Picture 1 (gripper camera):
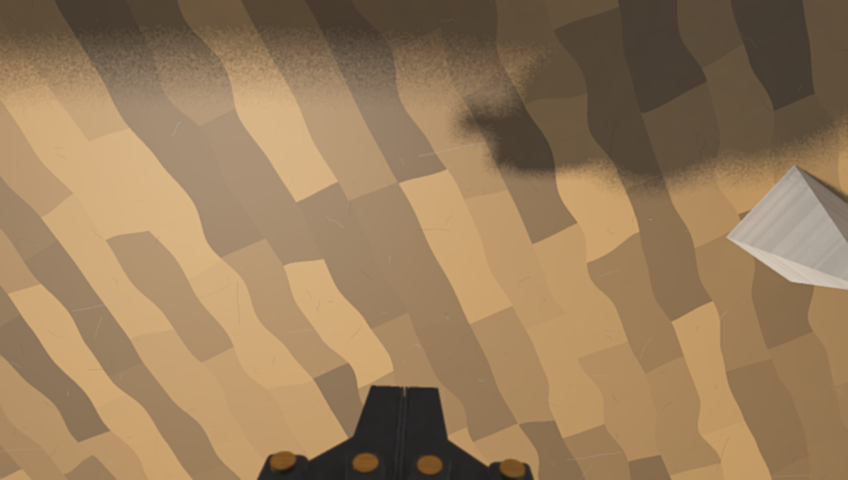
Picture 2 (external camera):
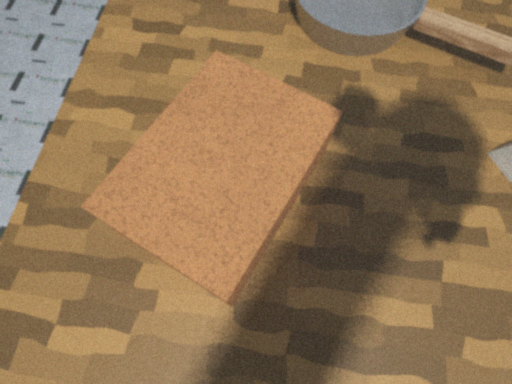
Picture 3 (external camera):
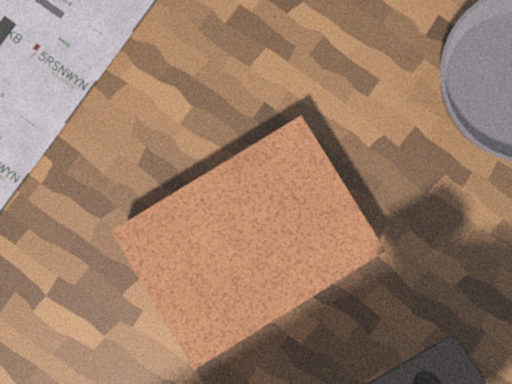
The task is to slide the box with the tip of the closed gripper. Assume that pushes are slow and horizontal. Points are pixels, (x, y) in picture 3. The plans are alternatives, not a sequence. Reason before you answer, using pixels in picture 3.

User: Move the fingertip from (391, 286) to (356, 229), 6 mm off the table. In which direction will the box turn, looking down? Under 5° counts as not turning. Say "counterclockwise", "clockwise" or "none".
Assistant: Center of mass: (248, 241)
Looking along the push, its line passes 87 mm right of the center of mass.
Pushing on the right turns it counterclockwise.
Answer: counterclockwise

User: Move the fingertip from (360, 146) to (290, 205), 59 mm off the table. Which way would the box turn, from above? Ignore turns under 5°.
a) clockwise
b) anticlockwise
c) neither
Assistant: Center of mass: (248, 241)
The line of the push goes through the center of mass.
That leaves almost no lever to turn it.
Answer: c

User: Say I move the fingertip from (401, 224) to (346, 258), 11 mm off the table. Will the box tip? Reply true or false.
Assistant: Center of mass: (248, 241)
The push is 11 mm up, and the edge of the base is 101 mm past the center of mass.
Tipping takes table friction over about 9.2, and most tables have less.
Answer: false
